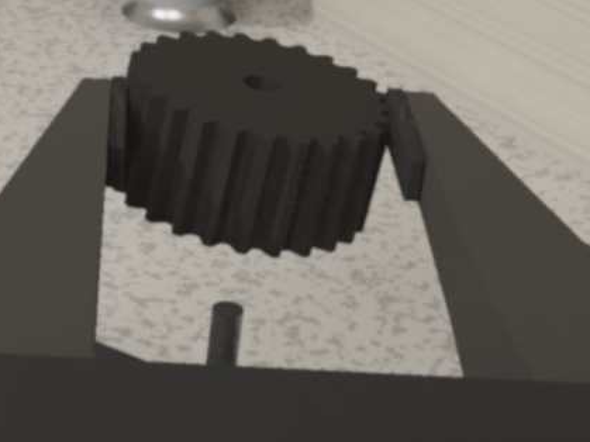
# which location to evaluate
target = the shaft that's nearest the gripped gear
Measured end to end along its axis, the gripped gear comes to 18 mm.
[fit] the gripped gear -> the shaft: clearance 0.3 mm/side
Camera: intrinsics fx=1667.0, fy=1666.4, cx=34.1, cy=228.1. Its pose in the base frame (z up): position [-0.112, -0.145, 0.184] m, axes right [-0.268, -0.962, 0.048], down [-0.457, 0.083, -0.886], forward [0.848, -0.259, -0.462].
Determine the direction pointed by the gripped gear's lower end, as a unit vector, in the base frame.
[0.04, 0.10, -0.99]
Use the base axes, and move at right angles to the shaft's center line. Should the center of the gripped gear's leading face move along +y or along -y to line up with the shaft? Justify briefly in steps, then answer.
Move right ≈ 0.8 mm, along [-0.42, -0.91, 0.00]
Move farther from the camera ≈ 0.2 mm, along [0.91, -0.42, 0.00]
y: 0.8 × -0.91 + 0.2 × -0.42 = -0.8 mm
Final answer: -y
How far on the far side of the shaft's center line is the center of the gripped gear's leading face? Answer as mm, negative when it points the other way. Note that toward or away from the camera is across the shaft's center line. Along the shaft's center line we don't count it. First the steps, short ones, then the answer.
Lower end at (236, 192), shaft at (227, 308)
Gap along the axis ≈ 20.7 mm
Pushed straight on, it lands at (222, 308)
Its miss has a component of 0.6 px closer to the camera
Scale that way ≈ 3.12 px/mm
Offset = 0.6 / 3.12 = 0.2 mm
Final answer: -0.2
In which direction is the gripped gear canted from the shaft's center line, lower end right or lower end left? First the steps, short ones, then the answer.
Lower end at (236, 192)
10 mm back along its center line: (250, 133)
If it were straight, that would be at (243, 132)
The difference has a component of 6.9 px right
At about 6.71 px/mm, that's 6.9 / 6.71 = 1.0 mm
Its back end leans asin(1.0 / 10) = 6° that way, so its lower end points left
Final answer: Left
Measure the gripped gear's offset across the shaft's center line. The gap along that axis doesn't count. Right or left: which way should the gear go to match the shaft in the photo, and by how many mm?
Right, 0.8 mm
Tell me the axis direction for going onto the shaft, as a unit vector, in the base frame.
[0.00, 0.00, -1.00]
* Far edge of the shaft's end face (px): (228, 301)
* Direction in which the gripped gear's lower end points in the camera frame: [-0.15, 0.87, 0.47]
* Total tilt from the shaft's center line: 6°
